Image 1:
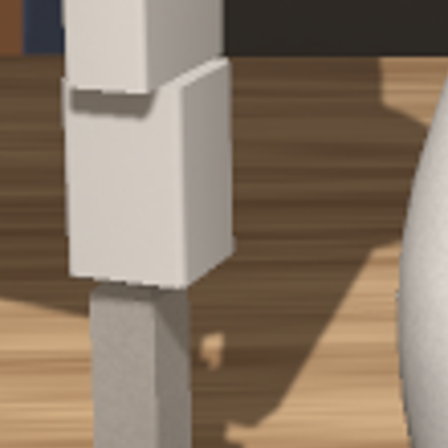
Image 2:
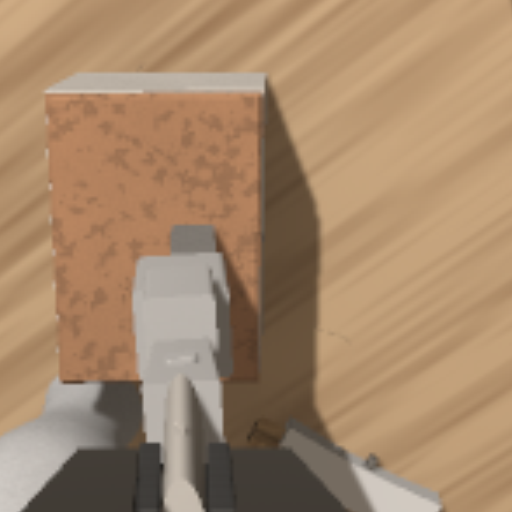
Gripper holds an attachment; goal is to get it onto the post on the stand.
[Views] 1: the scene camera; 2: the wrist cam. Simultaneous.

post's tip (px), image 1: [138, 276]
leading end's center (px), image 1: [152, 265]
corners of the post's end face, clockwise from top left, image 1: [103, 281], [128, 266], [173, 272], [148, 287]
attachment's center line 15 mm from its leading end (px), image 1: [148, 120]
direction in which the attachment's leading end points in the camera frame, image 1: [0.02, 0.98, 0.21]
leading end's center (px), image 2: [182, 295]
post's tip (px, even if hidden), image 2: [194, 293]
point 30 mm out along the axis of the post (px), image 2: [195, 353]
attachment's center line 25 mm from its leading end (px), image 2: [183, 345]
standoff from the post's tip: 1.5 mm
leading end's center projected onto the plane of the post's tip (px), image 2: [182, 293]
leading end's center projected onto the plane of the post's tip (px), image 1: [153, 279]

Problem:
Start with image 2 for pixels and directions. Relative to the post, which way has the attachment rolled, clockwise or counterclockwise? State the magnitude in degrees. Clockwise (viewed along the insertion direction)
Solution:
3° counterclockwise
